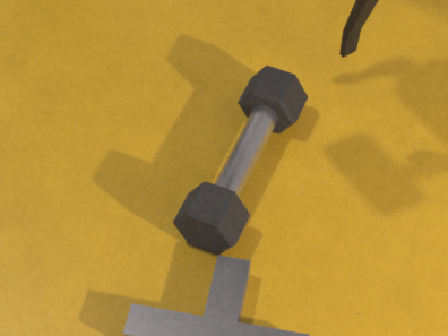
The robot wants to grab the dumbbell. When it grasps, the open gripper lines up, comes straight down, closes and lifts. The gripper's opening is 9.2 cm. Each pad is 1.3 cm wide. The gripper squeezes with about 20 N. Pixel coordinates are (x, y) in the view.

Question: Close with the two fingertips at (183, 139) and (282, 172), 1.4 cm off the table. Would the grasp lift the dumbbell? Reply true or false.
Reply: true
